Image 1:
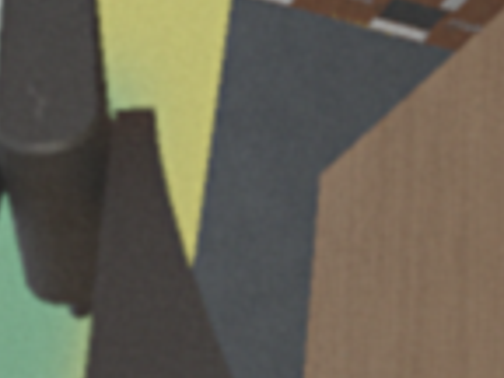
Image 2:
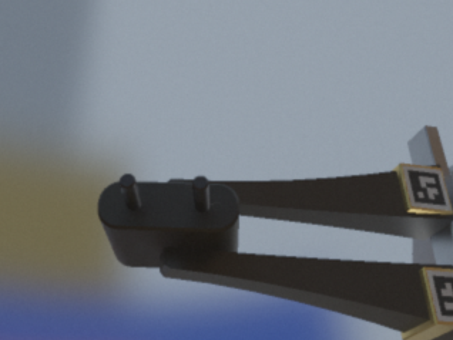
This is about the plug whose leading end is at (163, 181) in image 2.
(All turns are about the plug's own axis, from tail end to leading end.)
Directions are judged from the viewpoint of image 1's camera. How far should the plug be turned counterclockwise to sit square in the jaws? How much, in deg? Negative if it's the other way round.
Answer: -4.0
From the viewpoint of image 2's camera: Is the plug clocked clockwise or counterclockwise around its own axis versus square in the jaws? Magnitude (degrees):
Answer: Clockwise, 4.0°
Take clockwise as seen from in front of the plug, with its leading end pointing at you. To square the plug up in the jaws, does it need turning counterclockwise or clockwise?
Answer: Counterclockwise
